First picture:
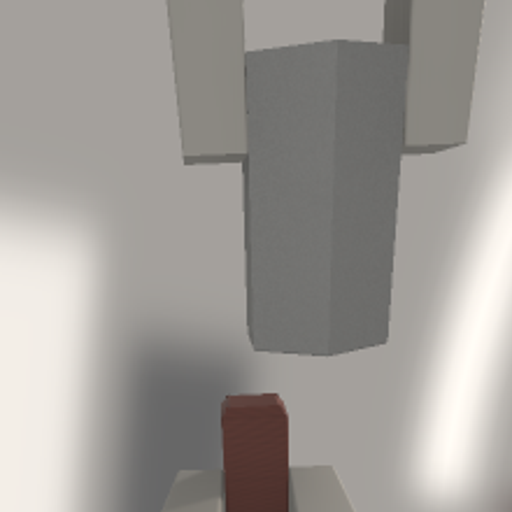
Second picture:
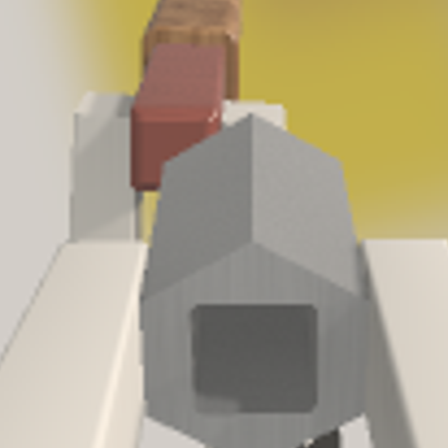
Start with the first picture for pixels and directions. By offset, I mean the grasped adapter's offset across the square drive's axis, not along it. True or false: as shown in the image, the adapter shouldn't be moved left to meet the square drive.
False
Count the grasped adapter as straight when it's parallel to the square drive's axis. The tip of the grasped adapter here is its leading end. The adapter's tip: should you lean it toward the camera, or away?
toward
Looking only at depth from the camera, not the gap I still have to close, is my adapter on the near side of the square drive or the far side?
It's on the near side.
